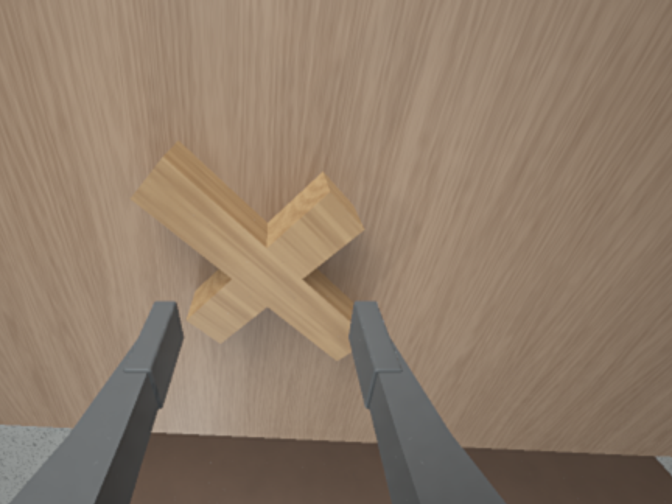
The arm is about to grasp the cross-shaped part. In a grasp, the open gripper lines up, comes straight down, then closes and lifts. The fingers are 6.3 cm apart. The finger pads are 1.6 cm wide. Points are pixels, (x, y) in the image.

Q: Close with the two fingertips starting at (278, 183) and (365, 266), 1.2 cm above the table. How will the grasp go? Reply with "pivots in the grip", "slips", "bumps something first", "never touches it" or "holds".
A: holds
